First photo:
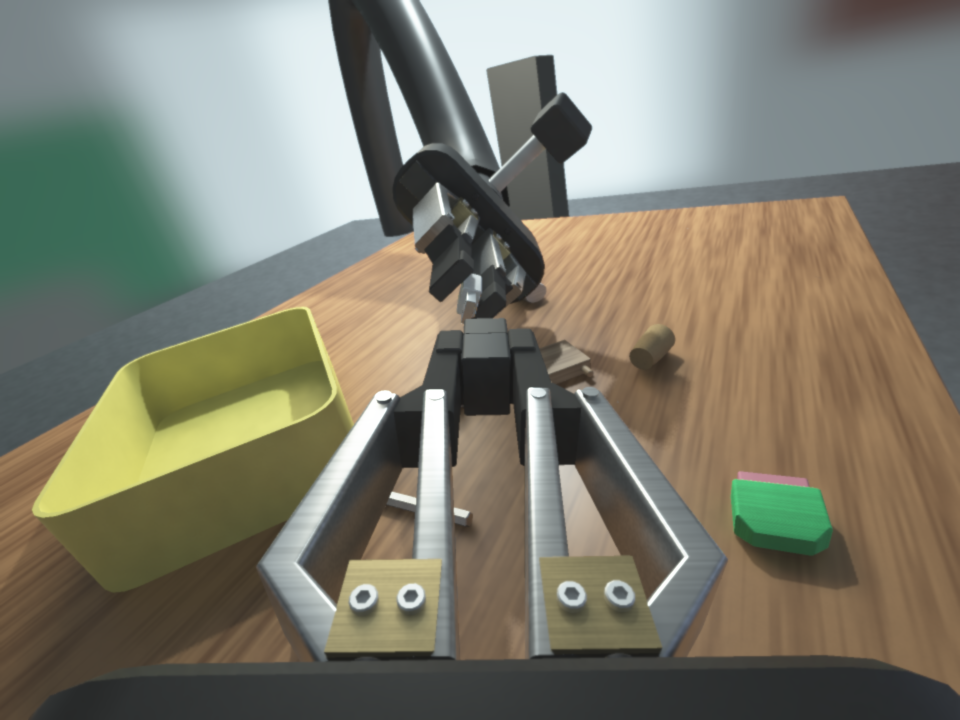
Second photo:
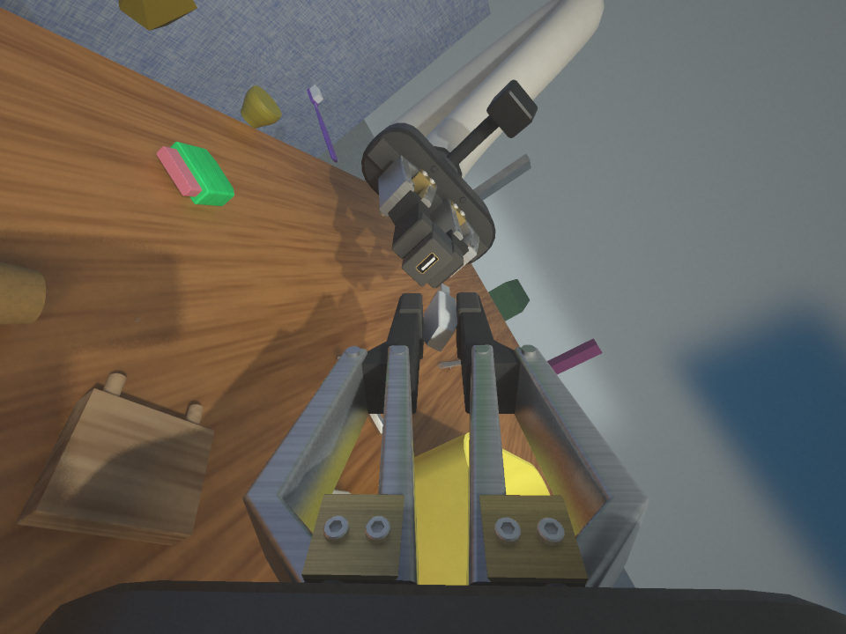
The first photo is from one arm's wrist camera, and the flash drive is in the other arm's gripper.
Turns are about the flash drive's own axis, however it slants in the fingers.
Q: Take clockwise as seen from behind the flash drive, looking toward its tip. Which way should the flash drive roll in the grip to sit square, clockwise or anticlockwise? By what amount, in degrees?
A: anticlockwise, 30°
